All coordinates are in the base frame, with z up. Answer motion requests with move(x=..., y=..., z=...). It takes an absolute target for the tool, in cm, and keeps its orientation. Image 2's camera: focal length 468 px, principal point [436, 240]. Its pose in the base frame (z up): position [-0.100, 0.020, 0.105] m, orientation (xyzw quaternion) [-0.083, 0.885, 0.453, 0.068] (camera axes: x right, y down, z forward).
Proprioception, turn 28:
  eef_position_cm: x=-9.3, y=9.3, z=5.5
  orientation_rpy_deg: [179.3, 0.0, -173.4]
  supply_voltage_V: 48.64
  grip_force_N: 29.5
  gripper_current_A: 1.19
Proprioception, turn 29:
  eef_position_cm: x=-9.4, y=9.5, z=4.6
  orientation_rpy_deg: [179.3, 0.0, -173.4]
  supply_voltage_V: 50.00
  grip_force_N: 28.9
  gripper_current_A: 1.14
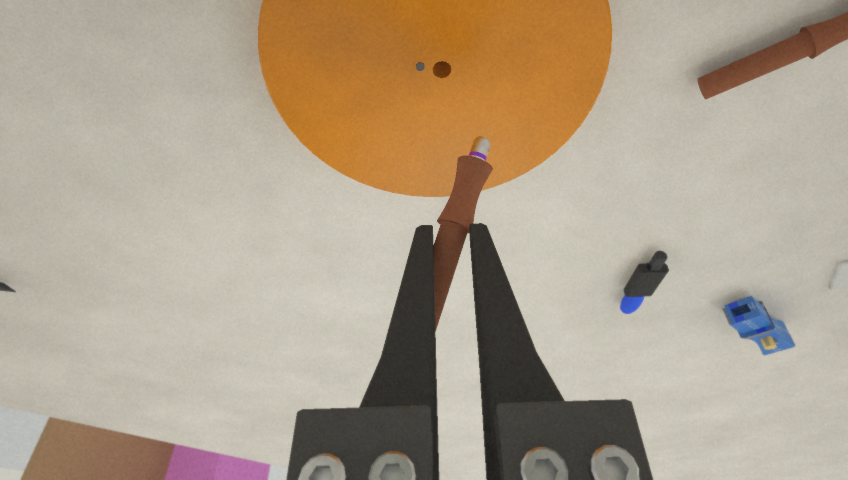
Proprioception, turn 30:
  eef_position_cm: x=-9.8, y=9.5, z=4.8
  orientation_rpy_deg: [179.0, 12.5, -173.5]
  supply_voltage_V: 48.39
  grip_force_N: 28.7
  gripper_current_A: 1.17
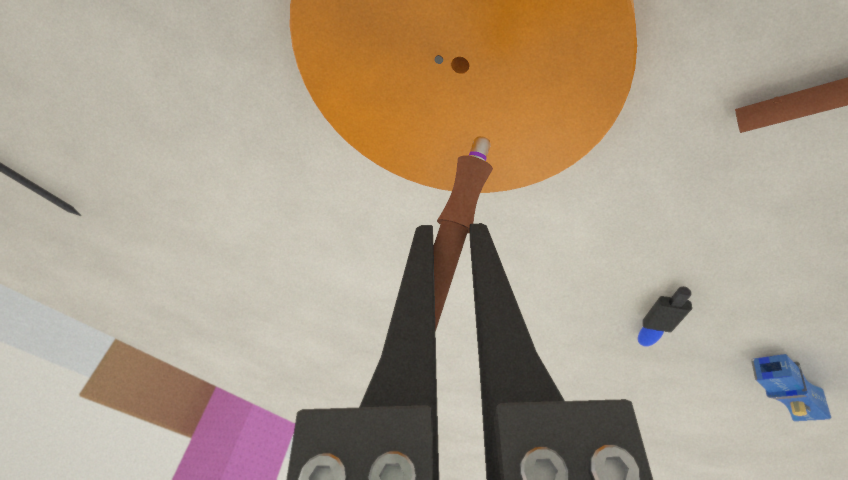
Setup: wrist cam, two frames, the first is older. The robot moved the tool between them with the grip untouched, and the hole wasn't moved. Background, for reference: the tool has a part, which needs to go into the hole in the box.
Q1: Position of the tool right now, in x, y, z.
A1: x=-9.8, y=9.5, z=4.8
